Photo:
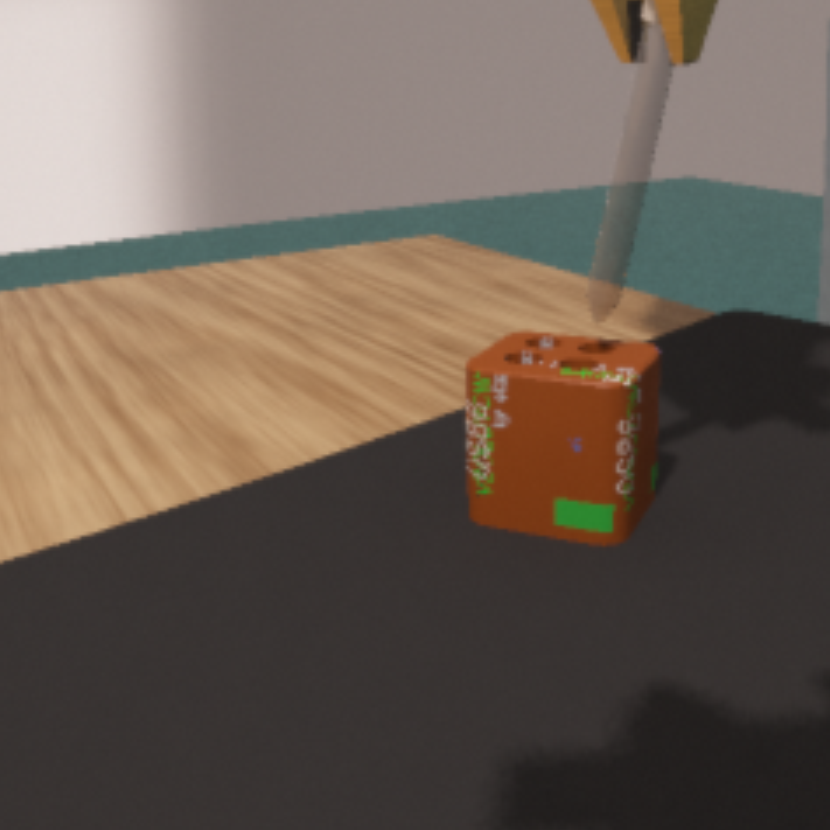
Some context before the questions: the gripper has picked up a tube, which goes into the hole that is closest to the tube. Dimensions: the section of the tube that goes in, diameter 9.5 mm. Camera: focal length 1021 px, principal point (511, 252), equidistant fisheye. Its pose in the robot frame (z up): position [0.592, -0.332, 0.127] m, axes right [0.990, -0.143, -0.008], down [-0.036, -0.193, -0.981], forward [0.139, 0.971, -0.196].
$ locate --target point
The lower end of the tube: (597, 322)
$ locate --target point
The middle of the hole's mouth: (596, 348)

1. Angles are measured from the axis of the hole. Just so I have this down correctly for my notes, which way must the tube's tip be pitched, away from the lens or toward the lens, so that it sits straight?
Toward

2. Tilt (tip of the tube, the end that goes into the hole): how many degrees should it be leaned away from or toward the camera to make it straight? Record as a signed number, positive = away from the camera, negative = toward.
-13.4°

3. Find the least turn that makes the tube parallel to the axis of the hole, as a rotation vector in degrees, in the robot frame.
[-15, -8, 0]

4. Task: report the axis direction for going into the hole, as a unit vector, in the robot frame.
[0.00, 0.00, -1.00]

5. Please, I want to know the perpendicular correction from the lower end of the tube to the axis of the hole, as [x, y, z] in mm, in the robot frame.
[-0.1, 0.0, 0.0]

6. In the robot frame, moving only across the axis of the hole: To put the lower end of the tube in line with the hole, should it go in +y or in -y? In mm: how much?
Hard to tell from this view: probably between 4.0 mm -y and 8.0 mm +y. A closer look or another angle would help.

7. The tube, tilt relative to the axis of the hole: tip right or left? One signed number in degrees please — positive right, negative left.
-10.9

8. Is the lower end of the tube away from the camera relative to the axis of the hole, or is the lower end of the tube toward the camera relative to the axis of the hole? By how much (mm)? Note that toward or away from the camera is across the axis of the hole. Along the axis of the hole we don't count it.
Unclear from this view: somewhere between 4.0 mm toward and 11.0 mm away. I'd look again from closer, or from another side.

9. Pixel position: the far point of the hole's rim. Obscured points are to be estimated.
(596, 342)

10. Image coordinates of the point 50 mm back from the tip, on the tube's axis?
(635, 154)

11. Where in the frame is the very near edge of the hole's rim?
(596, 353)

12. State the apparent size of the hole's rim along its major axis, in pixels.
38 px

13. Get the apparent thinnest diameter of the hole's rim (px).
11 px

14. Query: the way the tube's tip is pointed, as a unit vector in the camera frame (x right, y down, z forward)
[-0.16, 0.89, 0.42]

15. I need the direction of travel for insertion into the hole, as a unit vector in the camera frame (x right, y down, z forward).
[0.01, 0.98, 0.20]

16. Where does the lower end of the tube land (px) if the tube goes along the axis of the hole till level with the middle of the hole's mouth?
(596, 348)

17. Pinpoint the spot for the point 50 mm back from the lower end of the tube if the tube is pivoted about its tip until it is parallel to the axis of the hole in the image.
(598, 141)
